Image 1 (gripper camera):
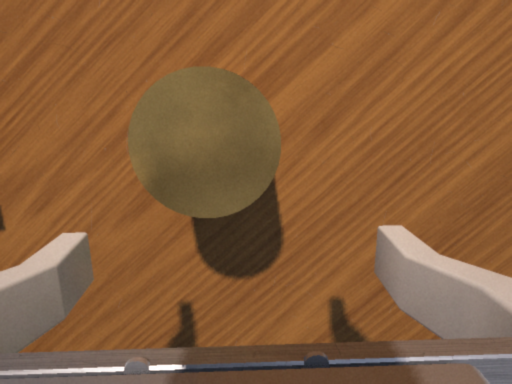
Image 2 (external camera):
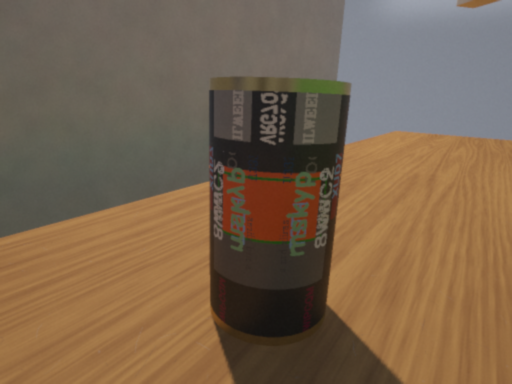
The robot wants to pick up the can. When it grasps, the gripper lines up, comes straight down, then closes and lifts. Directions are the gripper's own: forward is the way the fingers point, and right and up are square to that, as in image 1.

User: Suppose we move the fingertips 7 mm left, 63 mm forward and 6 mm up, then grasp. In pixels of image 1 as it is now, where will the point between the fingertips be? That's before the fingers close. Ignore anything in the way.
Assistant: (222, 193)

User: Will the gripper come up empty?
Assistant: Yes

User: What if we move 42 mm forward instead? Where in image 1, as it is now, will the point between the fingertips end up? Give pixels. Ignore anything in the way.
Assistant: (236, 216)

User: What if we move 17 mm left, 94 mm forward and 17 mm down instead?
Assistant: (210, 214)
